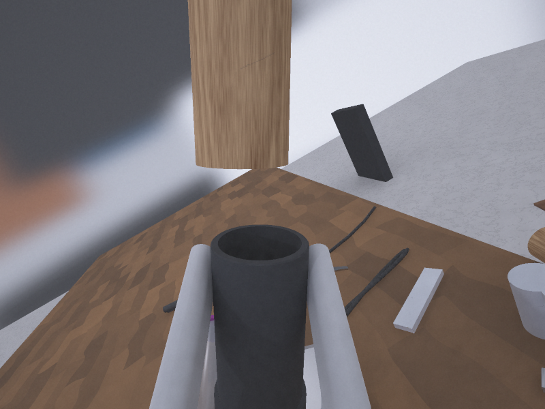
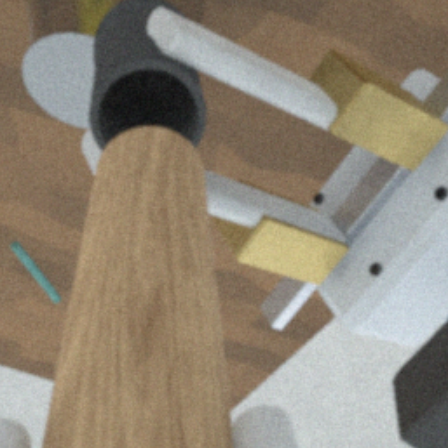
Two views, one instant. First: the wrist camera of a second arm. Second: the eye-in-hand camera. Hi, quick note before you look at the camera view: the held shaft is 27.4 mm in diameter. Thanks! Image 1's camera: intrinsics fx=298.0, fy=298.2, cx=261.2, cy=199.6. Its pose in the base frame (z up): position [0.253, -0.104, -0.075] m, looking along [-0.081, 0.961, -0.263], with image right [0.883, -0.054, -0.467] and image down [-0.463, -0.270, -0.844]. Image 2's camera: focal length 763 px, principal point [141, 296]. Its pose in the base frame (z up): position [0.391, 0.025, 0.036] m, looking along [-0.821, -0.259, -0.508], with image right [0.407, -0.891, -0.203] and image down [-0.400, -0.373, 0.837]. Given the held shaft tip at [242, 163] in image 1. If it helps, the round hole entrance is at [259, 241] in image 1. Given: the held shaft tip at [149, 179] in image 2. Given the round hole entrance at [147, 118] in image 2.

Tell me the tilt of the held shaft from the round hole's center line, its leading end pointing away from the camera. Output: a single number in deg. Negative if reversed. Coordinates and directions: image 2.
1

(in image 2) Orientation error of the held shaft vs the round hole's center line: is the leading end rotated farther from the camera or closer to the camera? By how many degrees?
1° farther

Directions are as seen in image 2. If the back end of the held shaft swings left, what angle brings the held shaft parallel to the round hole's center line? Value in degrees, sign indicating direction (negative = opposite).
-2

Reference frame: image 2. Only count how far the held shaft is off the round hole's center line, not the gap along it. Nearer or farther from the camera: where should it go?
nearer

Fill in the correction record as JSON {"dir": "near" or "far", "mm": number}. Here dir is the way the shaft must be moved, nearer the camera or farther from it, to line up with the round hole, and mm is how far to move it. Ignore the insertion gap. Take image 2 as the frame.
{"dir": "near", "mm": 5.9}

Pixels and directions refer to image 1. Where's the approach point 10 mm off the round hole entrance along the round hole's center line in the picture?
[259, 212]

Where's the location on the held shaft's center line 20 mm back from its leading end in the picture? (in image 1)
[241, 92]

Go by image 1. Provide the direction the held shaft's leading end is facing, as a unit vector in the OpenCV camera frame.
[0.00, 0.97, 0.23]

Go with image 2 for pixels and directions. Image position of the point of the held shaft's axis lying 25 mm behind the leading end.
[148, 224]

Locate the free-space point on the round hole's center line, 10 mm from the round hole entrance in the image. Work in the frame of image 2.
[148, 132]

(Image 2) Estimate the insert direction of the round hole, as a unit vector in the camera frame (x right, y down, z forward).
[-0.01, -0.55, 0.83]

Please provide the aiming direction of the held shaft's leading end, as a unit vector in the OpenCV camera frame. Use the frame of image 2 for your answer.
[0.03, -0.53, 0.85]

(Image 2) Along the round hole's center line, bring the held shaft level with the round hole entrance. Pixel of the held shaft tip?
[148, 139]

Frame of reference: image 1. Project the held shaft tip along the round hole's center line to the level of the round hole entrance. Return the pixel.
[244, 244]
